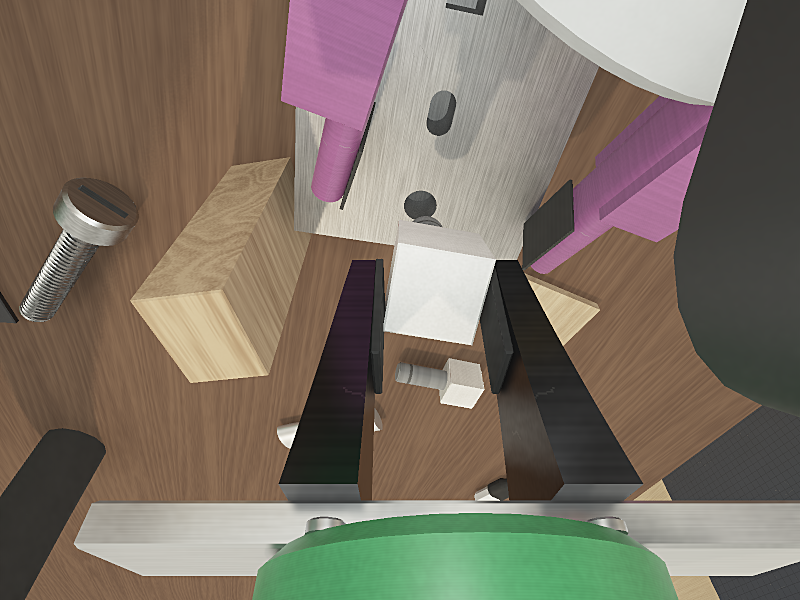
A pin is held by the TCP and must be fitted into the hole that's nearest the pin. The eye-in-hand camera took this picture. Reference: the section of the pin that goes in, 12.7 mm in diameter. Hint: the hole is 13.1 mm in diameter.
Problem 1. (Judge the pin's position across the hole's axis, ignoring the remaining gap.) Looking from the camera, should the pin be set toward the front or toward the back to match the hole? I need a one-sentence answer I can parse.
It should be set toward the back.
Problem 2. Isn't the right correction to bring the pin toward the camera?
No
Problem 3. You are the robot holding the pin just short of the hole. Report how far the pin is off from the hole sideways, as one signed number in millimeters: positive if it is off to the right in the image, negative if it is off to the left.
+1 mm
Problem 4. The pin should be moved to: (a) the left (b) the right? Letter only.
a
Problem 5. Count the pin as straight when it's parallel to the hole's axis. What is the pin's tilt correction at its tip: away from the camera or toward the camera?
The tip needs 17° toward the camera.
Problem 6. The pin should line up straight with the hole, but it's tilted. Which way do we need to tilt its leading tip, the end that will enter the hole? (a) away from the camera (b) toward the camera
b
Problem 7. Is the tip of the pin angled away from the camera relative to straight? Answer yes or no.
yes
